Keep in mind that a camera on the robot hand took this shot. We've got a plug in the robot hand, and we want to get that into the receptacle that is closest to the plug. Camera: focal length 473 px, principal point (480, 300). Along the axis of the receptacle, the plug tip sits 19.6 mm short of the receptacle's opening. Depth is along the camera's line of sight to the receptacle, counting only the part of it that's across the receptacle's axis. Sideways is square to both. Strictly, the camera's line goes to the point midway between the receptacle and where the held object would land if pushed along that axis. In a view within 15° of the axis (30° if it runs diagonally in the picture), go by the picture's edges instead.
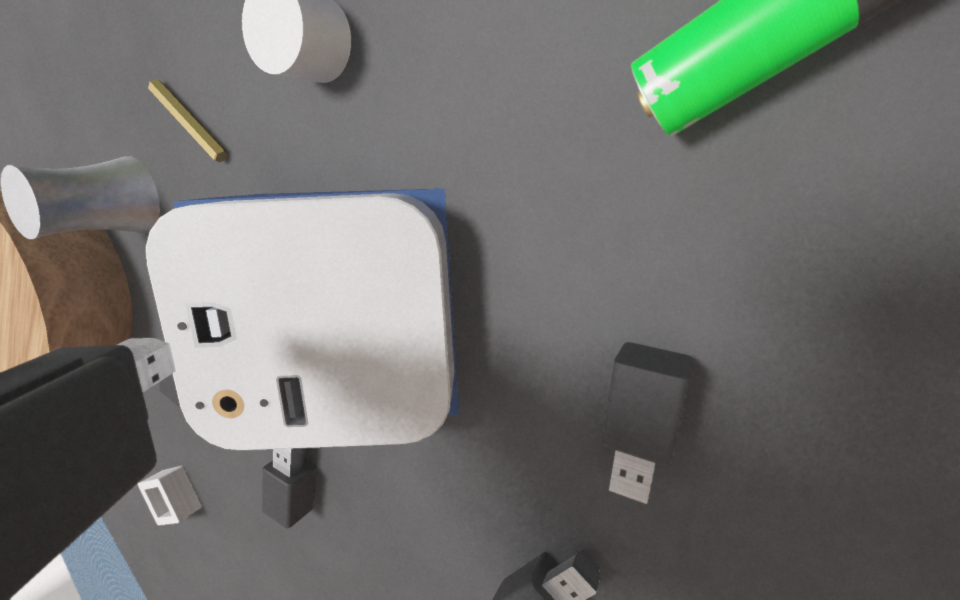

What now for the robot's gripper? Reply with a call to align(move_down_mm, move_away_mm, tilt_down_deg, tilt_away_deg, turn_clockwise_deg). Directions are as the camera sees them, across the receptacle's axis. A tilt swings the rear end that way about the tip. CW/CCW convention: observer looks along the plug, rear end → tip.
align(0.0, 0.0, 0, 0, 0)
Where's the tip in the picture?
(154, 357)
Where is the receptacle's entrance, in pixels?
(212, 324)
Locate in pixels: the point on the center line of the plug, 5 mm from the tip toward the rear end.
(135, 368)
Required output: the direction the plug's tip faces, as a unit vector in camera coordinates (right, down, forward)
[0.01, -0.26, 0.97]
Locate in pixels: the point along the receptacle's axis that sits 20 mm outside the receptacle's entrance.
(153, 358)
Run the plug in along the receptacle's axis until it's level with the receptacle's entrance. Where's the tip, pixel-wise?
(212, 324)
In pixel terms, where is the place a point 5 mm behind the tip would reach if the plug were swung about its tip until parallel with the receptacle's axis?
(135, 368)
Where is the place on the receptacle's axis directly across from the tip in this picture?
(154, 357)
